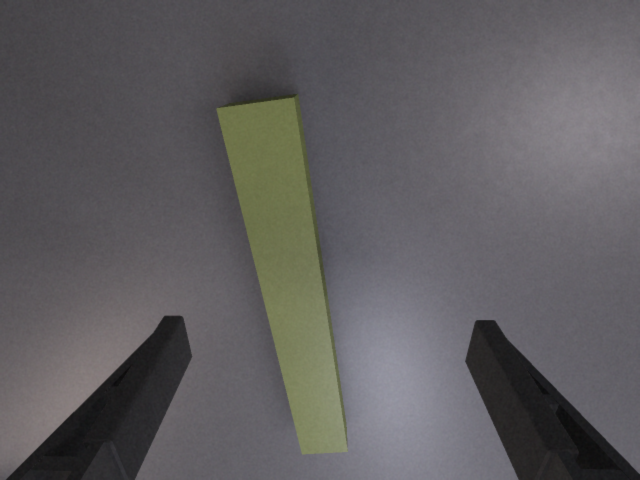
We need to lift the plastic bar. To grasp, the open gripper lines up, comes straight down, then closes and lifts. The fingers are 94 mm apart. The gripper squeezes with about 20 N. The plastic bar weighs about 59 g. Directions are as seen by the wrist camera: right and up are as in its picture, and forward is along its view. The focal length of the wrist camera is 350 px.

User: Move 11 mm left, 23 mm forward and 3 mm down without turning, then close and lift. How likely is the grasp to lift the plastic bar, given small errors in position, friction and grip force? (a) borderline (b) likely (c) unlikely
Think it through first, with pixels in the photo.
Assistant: Open fingertips: (183, 328) and (416, 332)
Their height above the table: 20 mm
Way in: clear.
Between the pads: nothing. They close 5 mm short of it.
Answer: c
